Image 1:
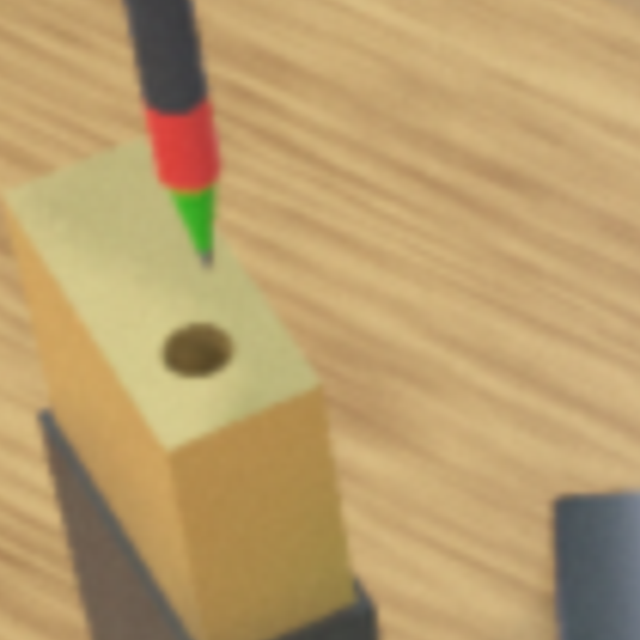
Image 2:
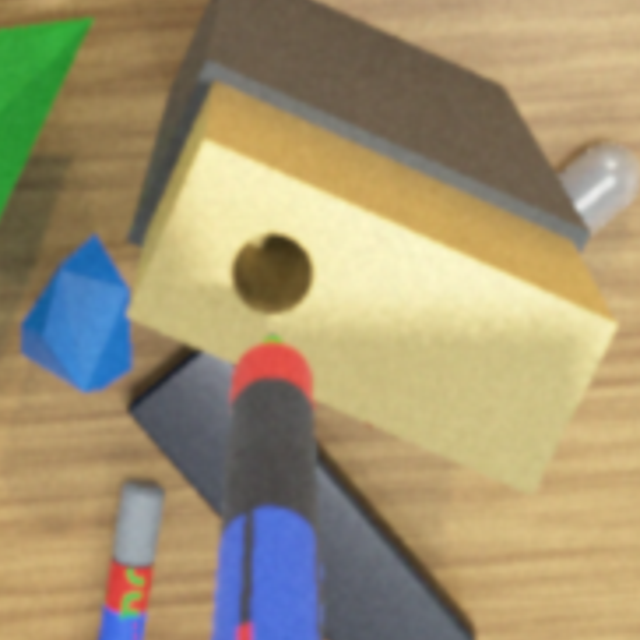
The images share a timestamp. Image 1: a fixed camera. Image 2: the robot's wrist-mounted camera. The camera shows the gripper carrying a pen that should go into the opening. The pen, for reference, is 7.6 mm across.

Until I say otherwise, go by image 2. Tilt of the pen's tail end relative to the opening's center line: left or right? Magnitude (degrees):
left, 0.1 deg
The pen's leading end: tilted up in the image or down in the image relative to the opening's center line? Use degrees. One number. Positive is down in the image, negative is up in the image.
0.2
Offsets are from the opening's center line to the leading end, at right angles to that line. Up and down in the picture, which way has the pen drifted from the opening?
Down
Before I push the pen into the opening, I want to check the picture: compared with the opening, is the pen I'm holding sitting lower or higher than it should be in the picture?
lower
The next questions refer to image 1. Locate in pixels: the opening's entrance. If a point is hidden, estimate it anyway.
x=197, y=350
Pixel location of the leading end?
x=208, y=270
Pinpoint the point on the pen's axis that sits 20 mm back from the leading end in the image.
x=186, y=153
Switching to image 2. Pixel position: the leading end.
x=273, y=336
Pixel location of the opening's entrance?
x=272, y=273
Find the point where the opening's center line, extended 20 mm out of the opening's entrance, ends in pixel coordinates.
x=272, y=319
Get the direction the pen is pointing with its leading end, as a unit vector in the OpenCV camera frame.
[0.03, -0.26, 0.96]
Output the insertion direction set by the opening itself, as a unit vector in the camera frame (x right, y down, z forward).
[0.02, -0.27, 0.96]
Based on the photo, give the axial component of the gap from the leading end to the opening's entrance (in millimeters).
10.6 mm
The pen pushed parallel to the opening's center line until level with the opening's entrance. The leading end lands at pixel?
x=273, y=311
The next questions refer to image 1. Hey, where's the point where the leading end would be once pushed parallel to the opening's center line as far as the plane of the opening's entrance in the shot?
x=219, y=329
